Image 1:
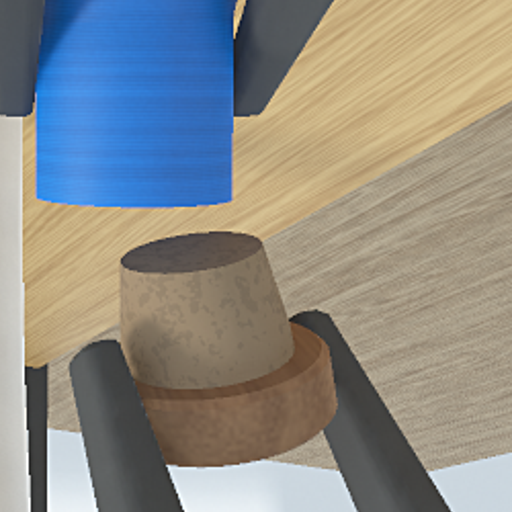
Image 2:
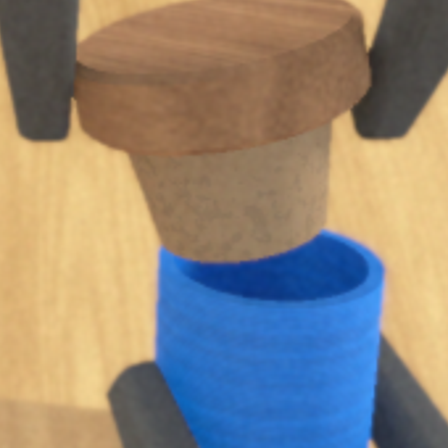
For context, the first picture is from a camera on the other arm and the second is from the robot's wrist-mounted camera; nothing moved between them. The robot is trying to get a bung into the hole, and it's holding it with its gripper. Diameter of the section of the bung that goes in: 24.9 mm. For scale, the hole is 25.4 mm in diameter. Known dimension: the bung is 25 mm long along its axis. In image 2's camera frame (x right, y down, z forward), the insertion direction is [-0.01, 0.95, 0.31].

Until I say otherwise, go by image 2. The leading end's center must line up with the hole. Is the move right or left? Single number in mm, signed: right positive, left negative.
+3.8
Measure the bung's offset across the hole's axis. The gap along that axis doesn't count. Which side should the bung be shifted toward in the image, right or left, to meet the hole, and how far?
Right, 3.8 mm
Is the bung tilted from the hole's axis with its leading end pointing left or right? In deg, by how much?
11.2° right
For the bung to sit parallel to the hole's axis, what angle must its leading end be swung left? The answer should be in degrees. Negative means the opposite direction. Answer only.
+11.2
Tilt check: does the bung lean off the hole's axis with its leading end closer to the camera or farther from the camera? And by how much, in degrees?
2.8° farther
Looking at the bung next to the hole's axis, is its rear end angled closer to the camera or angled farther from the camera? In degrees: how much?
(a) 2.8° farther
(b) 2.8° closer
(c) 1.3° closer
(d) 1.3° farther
b
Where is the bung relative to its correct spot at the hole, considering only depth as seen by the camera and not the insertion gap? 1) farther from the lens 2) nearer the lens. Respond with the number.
2
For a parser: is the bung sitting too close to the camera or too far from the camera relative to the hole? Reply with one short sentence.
It is too close to the camera.
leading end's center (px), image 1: (190, 251)
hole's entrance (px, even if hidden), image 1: (132, 197)
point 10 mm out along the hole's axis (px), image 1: (132, 263)
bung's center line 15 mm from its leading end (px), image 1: (206, 348)
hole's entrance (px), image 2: (270, 260)
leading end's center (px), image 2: (242, 225)
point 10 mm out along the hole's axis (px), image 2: (275, 188)
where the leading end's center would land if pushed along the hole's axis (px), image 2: (239, 282)
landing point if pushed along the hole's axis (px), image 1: (190, 199)
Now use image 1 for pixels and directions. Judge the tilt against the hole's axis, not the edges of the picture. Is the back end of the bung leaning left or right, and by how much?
Right, 9.2°
